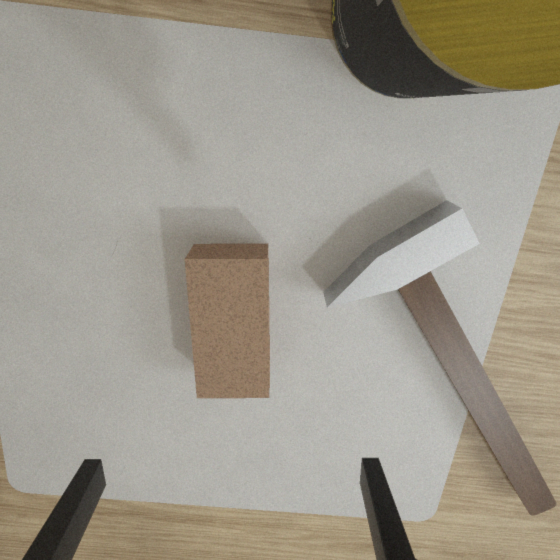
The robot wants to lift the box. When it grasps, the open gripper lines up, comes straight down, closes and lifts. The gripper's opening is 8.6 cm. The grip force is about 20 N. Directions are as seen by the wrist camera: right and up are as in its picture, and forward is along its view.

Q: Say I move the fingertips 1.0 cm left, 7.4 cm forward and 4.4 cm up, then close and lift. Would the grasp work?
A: No.
